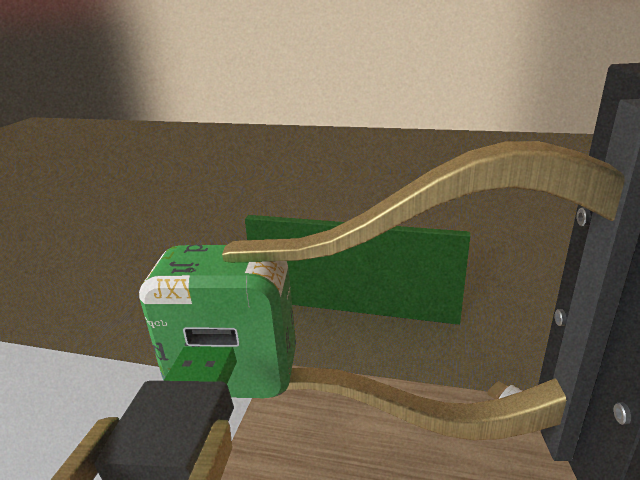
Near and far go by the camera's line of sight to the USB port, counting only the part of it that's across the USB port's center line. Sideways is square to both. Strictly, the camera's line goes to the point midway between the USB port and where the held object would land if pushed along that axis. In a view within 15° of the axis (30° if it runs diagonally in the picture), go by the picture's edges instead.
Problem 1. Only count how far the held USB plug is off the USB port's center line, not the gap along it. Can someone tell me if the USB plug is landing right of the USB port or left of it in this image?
It's landing right of it.
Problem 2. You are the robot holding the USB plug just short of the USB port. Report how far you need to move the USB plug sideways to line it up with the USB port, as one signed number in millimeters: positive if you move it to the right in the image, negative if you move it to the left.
-1 mm
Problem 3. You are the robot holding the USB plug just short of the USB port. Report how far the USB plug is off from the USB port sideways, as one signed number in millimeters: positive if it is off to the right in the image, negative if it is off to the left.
+1 mm
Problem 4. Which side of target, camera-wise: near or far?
Near.
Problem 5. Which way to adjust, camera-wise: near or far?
Far.
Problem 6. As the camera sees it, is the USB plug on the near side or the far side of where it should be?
the near side
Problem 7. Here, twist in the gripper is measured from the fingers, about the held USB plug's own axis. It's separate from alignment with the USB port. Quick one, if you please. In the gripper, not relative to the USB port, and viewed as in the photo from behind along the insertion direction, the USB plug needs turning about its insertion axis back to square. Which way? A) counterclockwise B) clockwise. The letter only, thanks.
B
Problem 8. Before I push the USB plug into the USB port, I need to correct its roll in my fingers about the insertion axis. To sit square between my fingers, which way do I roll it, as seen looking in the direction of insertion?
Clockwise
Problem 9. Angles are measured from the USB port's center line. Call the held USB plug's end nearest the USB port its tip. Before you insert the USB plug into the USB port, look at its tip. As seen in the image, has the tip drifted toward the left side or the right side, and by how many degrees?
The right side, 5 degrees
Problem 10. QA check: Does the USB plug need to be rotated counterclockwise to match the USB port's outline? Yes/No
No
